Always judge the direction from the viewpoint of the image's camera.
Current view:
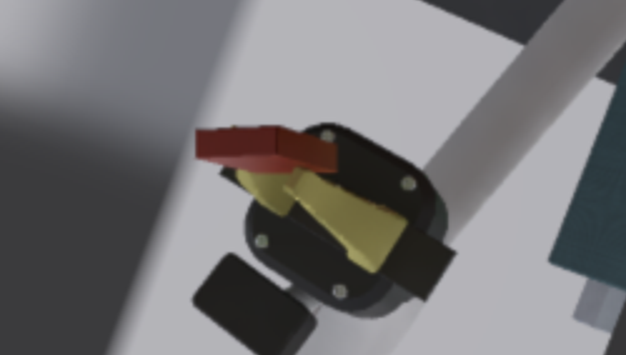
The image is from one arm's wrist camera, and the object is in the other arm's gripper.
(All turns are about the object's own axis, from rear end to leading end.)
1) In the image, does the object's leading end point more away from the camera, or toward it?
Toward
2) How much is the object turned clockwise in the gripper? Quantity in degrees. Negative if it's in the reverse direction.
-30.8
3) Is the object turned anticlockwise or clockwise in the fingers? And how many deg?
30.8° anticlockwise
